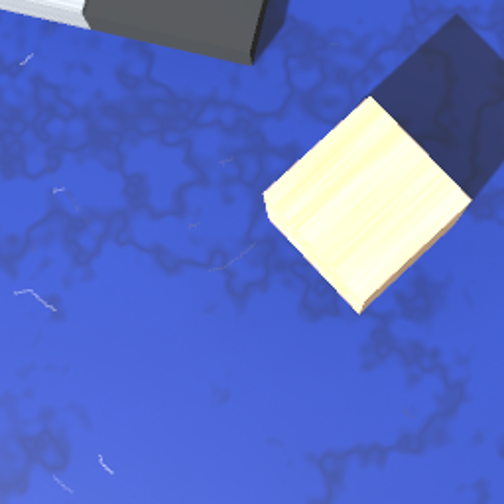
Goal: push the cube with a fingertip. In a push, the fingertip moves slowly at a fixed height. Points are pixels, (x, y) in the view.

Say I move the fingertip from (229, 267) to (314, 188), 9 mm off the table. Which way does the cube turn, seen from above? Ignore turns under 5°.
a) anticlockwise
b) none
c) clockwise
c
